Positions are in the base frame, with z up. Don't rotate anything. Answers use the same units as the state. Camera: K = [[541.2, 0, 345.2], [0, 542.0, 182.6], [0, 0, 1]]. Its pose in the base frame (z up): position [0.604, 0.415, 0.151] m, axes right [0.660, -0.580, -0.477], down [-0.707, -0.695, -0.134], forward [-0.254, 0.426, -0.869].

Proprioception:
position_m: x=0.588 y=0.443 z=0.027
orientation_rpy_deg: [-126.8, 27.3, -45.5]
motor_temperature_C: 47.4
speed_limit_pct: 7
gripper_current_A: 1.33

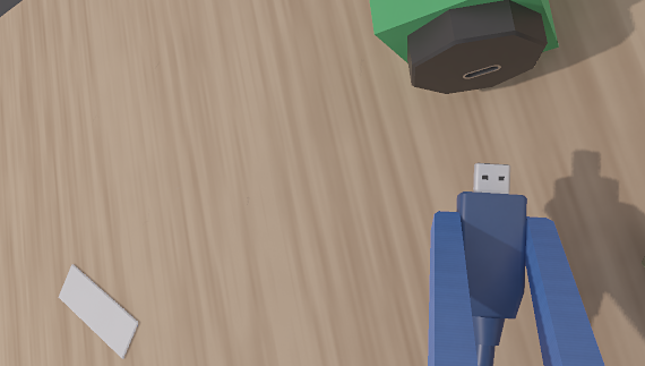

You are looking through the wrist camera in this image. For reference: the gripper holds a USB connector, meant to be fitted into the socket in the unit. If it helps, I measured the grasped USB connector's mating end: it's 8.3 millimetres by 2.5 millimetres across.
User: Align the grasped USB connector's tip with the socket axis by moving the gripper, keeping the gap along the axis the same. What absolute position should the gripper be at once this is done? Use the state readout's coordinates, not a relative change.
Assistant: x=0.588 y=0.443 z=0.019
